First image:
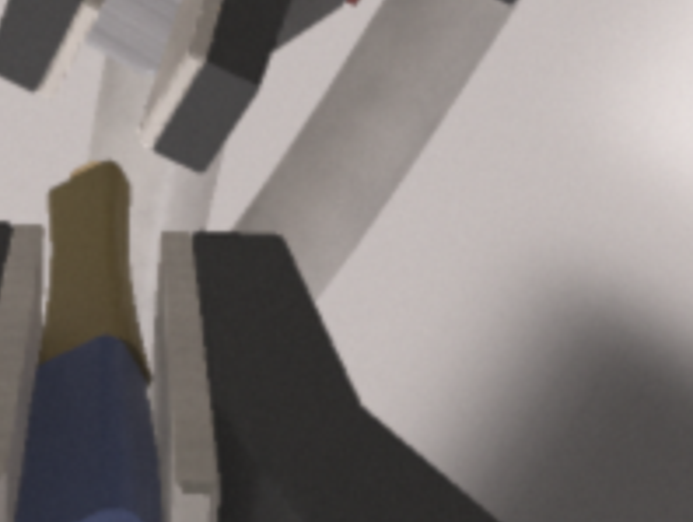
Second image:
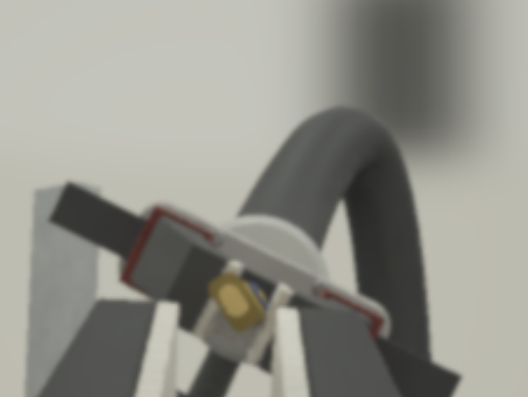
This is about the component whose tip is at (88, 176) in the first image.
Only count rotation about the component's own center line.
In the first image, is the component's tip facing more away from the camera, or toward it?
Away
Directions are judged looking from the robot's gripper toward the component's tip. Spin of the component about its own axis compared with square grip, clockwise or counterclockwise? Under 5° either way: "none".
Counterclockwise
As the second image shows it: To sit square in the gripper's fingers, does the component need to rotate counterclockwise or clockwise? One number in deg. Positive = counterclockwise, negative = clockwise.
+31
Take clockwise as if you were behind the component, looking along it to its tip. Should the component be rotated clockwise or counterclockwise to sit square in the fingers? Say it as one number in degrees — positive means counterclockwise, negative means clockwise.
-31
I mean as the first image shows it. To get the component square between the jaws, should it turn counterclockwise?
No
